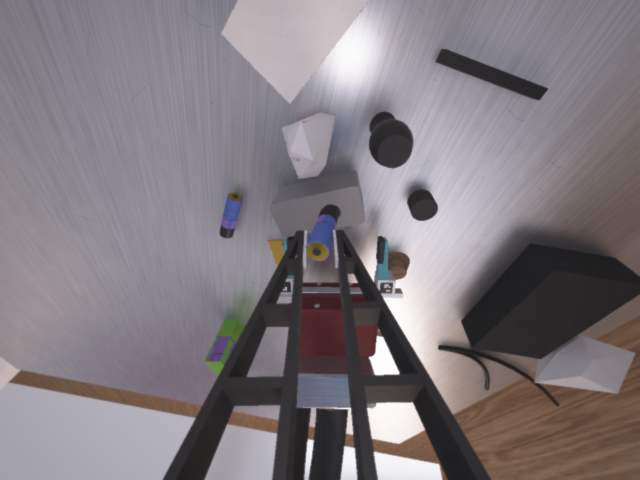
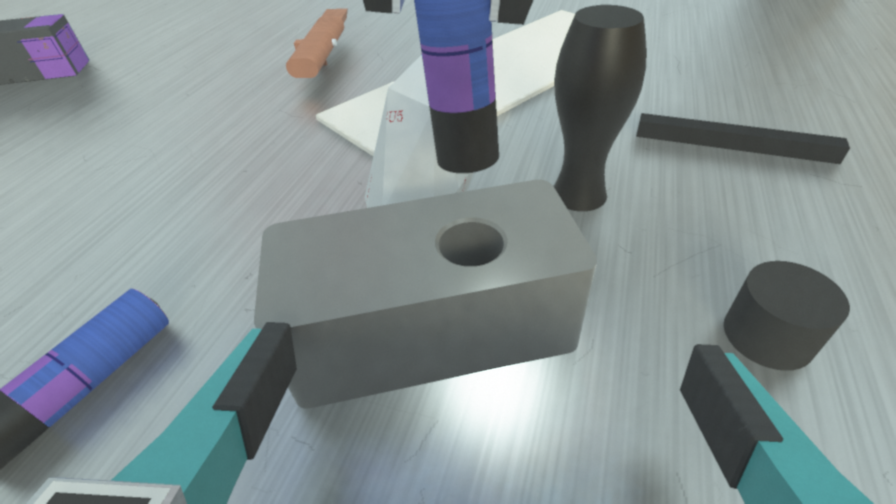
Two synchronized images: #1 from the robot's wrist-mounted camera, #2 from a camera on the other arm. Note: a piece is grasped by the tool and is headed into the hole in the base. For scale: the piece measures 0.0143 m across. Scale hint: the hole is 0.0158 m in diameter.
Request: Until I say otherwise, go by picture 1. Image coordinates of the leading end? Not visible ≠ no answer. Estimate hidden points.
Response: [328, 215]
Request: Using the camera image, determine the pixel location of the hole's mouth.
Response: [330, 213]
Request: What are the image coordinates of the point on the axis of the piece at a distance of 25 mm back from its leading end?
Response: [323, 230]
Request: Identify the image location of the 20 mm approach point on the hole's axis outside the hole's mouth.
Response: [329, 226]
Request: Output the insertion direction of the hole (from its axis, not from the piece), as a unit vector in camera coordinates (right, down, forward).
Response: [0.10, -0.61, 0.78]
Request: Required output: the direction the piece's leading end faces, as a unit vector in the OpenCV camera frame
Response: [0.17, -0.51, 0.84]
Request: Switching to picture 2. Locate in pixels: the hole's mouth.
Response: [471, 240]
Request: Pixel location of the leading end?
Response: [468, 159]
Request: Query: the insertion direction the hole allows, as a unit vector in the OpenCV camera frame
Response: [0.05, 0.71, 0.70]
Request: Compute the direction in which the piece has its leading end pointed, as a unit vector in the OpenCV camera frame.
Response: [0.11, 0.79, 0.60]
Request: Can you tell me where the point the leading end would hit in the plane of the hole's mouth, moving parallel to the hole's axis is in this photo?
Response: [469, 217]
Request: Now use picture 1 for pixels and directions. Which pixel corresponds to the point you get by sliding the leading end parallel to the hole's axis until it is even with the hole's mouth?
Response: [330, 204]
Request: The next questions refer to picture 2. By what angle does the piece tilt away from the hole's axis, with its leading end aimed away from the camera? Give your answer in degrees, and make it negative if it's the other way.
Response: -7
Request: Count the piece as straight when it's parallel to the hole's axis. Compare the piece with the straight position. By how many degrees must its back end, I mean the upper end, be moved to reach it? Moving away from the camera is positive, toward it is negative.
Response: -7°
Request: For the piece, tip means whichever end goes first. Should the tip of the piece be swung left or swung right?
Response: It should be swung left.
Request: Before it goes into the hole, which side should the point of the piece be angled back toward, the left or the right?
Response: It should be angled back toward the left.
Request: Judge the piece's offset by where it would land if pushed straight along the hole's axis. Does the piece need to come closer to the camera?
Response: Yes.
